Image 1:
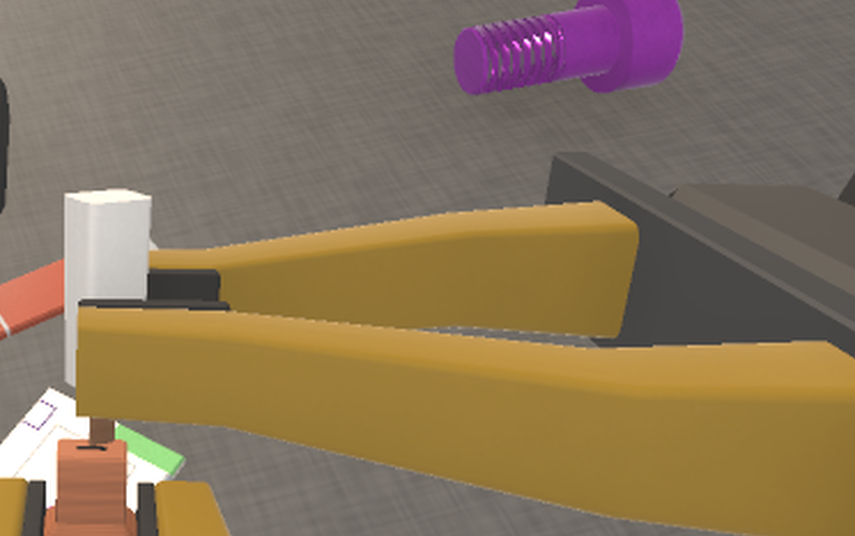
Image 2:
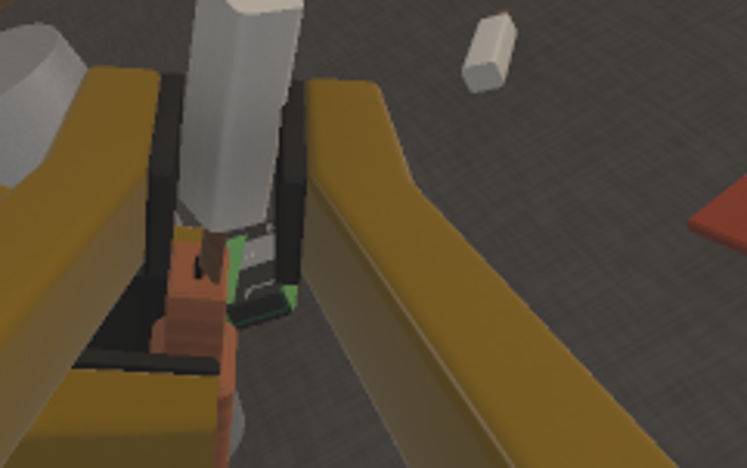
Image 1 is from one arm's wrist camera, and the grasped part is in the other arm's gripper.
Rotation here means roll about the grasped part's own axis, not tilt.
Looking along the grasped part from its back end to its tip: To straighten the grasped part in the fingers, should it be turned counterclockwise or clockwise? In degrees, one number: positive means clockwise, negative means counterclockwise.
31.4

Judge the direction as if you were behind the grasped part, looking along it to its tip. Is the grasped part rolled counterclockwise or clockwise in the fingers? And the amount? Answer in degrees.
Counterclockwise, 31.4 deg
